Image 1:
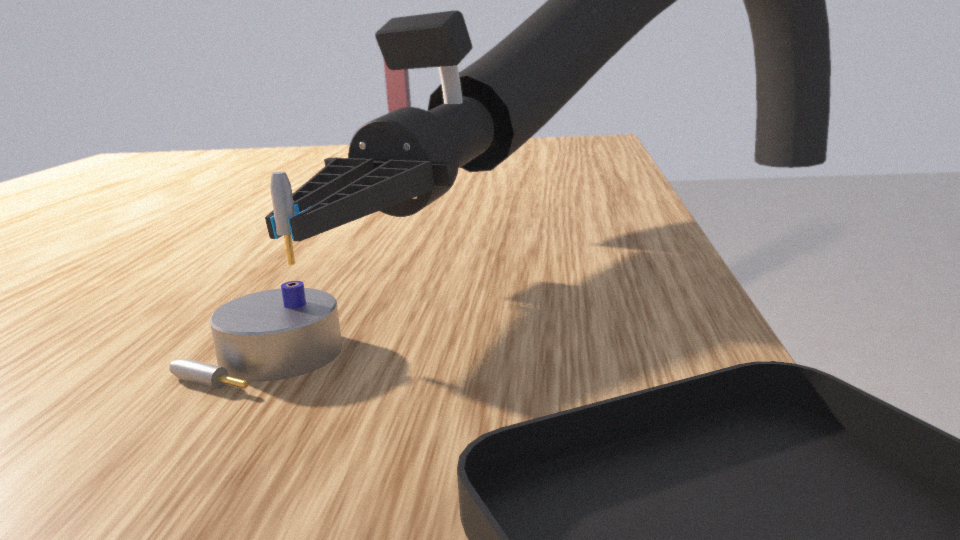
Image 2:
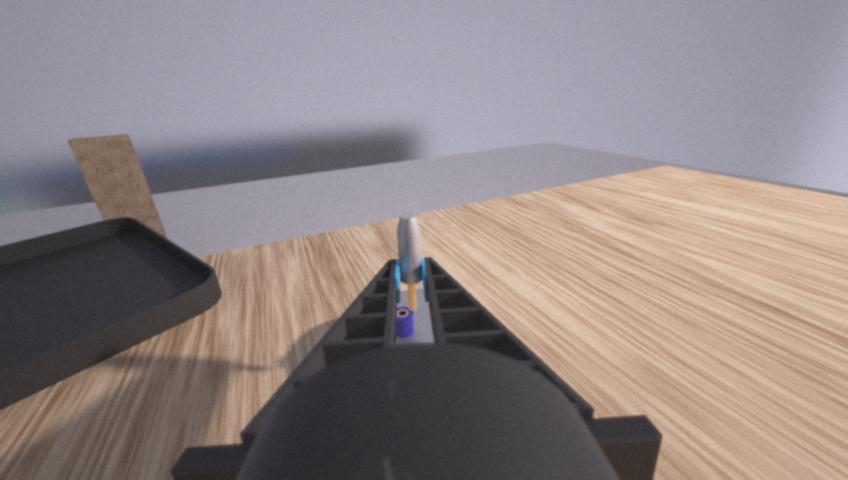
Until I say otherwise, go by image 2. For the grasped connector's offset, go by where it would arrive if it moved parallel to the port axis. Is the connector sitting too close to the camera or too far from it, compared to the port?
Too close
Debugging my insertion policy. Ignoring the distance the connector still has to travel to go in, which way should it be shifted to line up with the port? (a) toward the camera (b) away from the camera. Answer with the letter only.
b
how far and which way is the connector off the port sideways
5.6 mm right
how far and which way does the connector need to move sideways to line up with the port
5.6 mm left
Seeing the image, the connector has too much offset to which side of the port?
The right
